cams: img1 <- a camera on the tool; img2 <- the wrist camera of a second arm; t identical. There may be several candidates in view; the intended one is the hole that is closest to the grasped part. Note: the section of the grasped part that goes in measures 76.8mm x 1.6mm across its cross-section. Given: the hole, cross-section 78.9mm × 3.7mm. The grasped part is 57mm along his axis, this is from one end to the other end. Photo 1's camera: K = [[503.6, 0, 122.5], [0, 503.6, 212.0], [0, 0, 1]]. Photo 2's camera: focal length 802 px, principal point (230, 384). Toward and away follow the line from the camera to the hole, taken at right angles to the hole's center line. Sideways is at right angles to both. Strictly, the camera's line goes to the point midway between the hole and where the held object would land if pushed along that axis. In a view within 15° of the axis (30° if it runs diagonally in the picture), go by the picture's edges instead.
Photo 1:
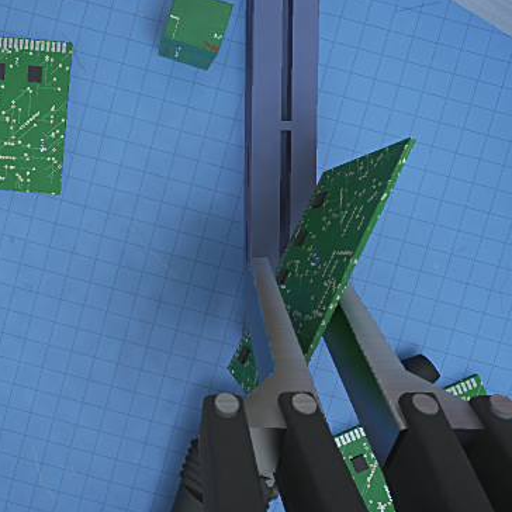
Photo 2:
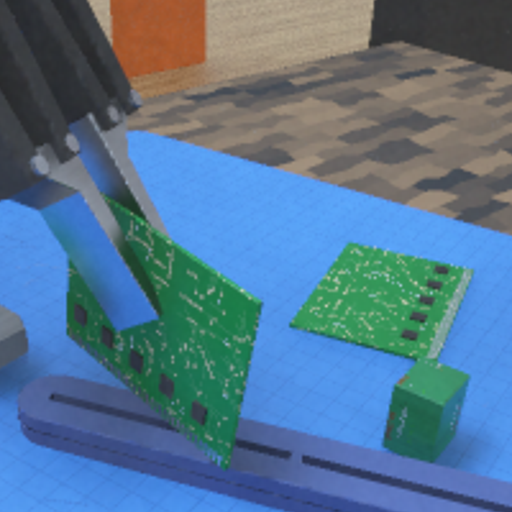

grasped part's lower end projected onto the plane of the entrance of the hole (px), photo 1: (273, 267)
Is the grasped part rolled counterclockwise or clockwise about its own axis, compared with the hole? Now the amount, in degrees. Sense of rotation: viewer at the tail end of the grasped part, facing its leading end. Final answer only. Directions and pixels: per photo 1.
clockwise, 27°
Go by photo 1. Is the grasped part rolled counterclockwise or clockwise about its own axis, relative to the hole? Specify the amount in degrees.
clockwise, 27°
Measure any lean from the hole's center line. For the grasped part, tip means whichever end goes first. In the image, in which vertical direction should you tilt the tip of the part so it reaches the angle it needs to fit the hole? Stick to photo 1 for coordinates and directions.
Up
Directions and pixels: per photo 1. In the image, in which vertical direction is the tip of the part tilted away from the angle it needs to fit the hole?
Down
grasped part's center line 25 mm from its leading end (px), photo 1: (300, 273)
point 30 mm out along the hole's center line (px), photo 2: (164, 343)
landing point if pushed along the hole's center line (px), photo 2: (141, 410)
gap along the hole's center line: 5 mm
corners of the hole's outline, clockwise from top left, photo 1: (280, 130), (291, 130), (288, 348), (278, 348)
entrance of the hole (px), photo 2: (166, 424)
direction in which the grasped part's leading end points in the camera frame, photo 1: [0.02, 0.07, 1.00]
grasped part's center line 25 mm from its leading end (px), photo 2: (148, 330)
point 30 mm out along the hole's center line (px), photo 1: (315, 251)
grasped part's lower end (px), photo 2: (141, 397)
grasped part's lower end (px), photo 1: (277, 270)
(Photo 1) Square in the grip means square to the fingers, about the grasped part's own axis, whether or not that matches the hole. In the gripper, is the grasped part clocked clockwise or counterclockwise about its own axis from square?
clockwise
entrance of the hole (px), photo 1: (284, 240)
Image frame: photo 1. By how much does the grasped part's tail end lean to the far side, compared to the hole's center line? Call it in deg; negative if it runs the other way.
-3
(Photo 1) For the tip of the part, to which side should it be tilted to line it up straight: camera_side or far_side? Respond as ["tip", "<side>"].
["tip", "camera_side"]
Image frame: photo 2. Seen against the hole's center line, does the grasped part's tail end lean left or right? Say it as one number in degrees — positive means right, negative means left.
6
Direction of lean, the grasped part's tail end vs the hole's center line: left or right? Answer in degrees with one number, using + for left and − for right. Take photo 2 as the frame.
-6
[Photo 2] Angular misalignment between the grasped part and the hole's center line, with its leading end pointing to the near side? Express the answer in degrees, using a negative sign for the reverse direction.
-2
